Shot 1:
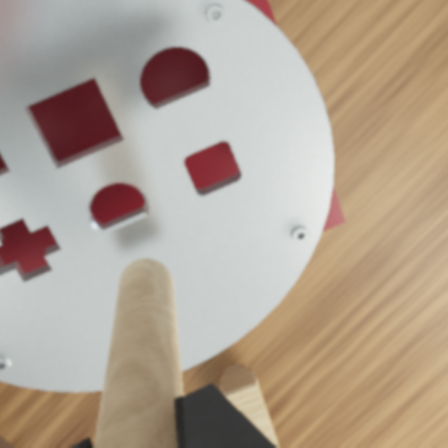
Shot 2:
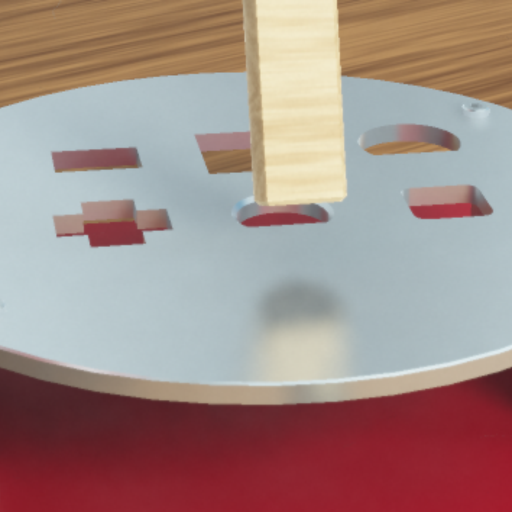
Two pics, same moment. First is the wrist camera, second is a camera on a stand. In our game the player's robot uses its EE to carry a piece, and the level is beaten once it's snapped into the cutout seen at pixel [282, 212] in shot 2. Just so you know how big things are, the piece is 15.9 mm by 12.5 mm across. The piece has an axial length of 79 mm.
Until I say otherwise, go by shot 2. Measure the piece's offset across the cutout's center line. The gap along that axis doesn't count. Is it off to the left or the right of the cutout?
right
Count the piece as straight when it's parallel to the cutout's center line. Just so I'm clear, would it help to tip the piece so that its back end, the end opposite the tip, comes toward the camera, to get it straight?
Yes
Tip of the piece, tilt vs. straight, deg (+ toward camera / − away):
19.4°
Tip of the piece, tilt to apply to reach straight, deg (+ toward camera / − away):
-19.4°
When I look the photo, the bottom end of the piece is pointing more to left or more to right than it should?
right
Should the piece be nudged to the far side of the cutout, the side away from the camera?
Yes
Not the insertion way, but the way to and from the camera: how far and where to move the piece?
19.6 mm farther from the camera
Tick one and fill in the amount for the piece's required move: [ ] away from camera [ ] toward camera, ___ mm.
Away from camera, 19.6 mm
